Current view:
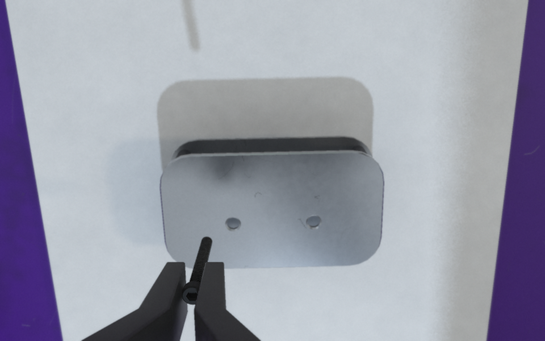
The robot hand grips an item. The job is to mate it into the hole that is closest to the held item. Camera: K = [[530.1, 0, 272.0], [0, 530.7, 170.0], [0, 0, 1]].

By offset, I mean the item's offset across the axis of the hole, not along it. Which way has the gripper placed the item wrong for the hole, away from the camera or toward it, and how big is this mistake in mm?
Toward the camera, 5 mm.

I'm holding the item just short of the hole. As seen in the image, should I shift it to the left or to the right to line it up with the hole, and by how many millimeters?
To the right, 6 mm
